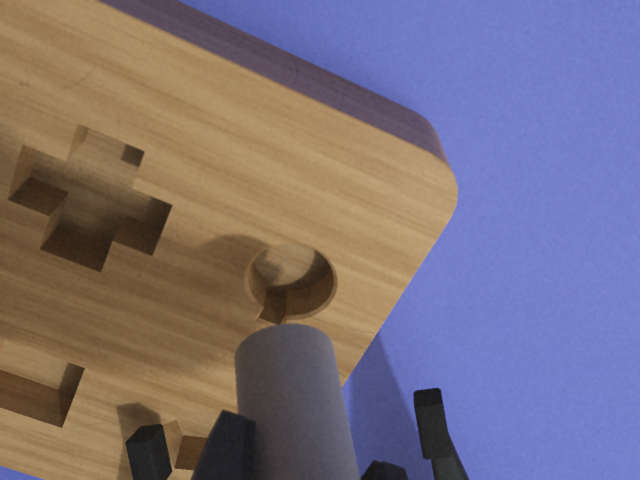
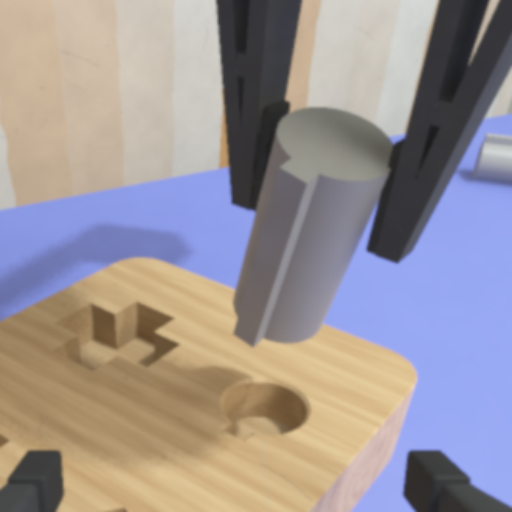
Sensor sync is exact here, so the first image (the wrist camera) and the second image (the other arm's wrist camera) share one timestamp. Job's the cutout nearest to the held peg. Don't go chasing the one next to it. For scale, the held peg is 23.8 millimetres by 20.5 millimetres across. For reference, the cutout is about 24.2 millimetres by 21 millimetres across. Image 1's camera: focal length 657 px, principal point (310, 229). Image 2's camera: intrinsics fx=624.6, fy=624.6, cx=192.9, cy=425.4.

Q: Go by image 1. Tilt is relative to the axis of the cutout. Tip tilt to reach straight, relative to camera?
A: 13° away from the camera.
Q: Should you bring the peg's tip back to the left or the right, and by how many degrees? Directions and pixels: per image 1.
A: The right, 11°
